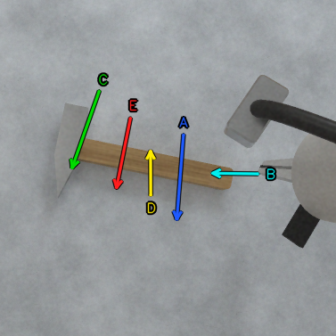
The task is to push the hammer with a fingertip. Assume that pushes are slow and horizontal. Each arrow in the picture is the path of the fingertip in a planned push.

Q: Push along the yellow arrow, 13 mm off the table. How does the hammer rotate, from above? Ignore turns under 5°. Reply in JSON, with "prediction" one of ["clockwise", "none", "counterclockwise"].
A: {"prediction": "counterclockwise"}
